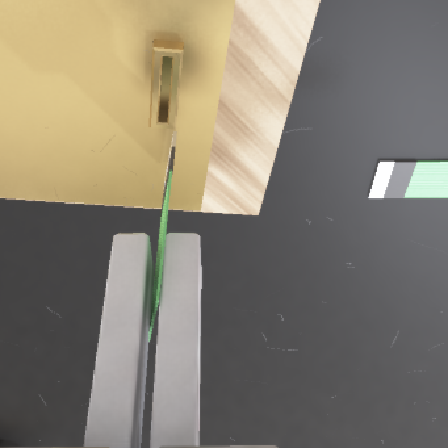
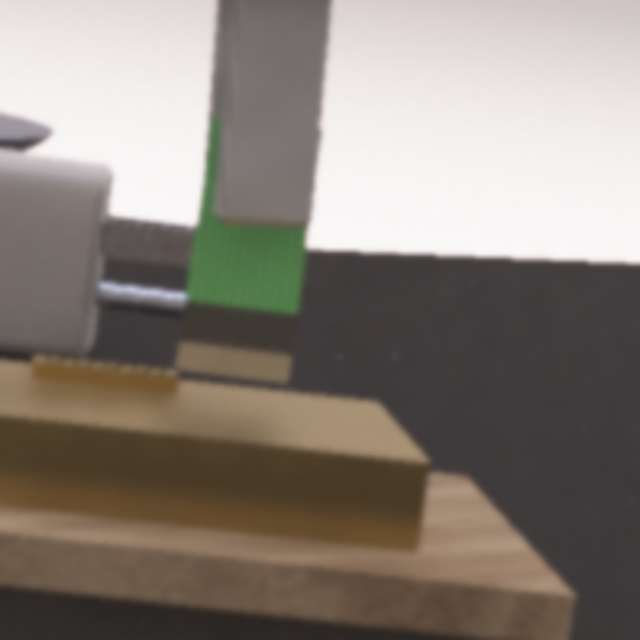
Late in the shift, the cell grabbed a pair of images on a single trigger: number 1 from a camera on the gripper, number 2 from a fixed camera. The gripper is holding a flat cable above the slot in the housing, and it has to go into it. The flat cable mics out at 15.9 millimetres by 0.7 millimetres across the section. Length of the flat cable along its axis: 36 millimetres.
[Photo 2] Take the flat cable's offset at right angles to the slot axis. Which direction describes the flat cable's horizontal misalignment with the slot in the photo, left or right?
Right

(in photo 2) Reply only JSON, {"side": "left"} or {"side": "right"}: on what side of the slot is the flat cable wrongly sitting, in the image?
{"side": "right"}

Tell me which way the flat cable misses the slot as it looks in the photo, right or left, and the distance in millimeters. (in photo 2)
Right, 17.7 millimeters

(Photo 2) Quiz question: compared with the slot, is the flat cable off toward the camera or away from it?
Away from it

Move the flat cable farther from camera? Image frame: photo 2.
No

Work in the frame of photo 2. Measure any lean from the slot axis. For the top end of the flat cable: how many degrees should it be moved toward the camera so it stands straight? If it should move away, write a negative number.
-2°
